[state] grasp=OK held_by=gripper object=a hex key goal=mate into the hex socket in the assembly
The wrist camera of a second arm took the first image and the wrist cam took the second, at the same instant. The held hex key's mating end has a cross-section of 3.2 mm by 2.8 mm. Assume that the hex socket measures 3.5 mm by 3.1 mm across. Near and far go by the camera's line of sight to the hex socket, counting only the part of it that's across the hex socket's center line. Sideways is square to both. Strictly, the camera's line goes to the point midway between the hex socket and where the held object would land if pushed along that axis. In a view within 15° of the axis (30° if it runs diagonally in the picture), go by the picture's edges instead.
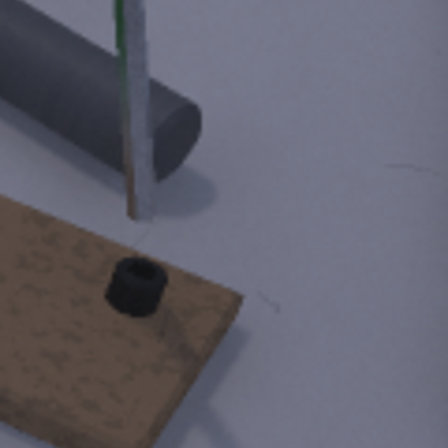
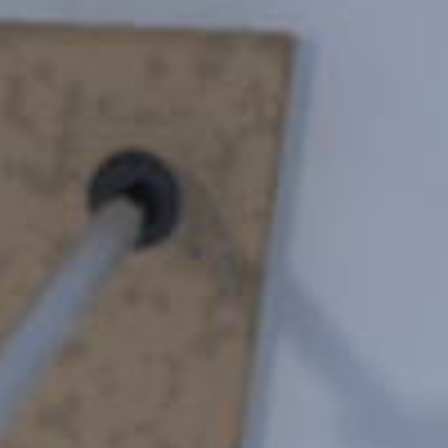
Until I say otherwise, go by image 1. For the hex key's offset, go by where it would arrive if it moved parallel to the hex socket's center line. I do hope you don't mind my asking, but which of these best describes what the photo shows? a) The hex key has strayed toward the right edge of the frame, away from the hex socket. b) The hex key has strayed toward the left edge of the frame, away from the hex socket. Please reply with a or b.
b
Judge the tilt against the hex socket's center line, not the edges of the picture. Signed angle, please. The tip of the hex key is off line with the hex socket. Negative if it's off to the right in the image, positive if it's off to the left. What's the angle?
-17.3°
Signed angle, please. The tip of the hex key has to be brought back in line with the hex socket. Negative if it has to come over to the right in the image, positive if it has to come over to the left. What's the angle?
17.3°
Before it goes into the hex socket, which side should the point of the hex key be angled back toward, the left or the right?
It should be angled back toward the left.
